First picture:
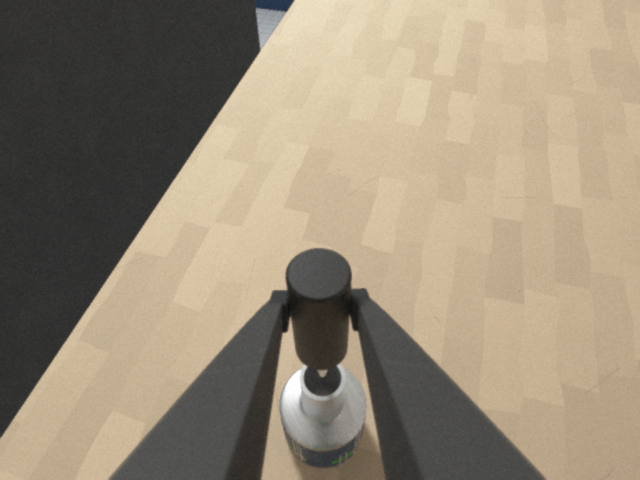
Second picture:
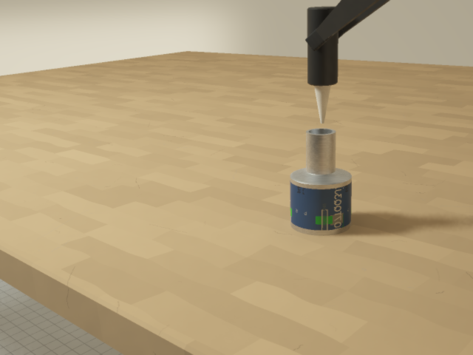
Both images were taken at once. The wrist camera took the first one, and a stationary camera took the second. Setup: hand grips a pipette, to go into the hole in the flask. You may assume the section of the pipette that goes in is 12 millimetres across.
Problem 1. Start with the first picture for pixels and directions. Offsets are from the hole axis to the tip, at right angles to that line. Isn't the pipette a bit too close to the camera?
Yes
